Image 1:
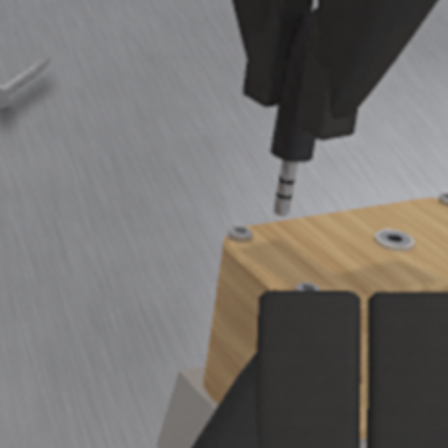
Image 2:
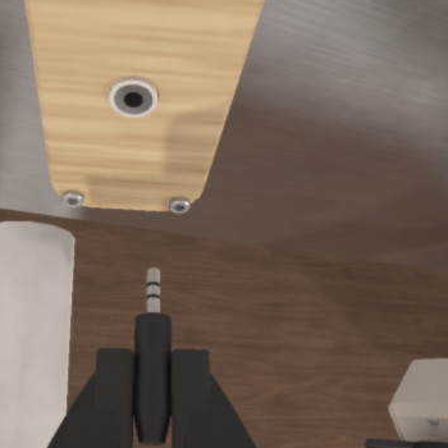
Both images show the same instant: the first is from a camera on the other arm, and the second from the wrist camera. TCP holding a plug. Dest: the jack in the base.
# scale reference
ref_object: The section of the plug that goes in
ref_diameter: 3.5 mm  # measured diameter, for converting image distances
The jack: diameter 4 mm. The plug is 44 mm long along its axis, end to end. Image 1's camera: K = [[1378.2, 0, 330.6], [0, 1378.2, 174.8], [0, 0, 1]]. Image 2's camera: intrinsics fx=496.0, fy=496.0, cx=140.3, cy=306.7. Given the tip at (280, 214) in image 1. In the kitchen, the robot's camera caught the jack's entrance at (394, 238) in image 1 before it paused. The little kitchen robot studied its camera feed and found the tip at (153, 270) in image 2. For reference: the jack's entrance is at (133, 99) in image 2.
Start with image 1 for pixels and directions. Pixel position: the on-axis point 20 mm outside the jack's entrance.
(410, 162)

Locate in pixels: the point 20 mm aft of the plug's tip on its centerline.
(296, 127)

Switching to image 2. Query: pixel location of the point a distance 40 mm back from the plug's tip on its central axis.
(152, 423)

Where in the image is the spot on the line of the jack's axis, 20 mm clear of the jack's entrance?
(130, 183)

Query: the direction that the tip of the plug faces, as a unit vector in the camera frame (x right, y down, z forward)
[0.02, -0.91, 0.40]

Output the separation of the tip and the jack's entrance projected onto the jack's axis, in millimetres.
16.5 mm

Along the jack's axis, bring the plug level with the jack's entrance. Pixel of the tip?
(153, 216)

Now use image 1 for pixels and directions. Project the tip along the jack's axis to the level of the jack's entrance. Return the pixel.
(269, 281)

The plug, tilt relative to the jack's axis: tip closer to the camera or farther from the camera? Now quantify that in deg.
closer, 1 degree

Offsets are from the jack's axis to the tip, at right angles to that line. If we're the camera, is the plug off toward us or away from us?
toward us

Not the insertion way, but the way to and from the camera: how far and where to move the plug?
33.0 mm farther from the camera

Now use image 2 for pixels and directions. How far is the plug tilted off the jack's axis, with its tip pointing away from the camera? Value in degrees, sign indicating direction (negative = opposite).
1

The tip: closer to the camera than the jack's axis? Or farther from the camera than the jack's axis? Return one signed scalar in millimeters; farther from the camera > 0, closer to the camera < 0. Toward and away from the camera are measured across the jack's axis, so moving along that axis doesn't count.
41.8

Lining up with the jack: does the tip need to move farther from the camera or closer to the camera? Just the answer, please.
closer
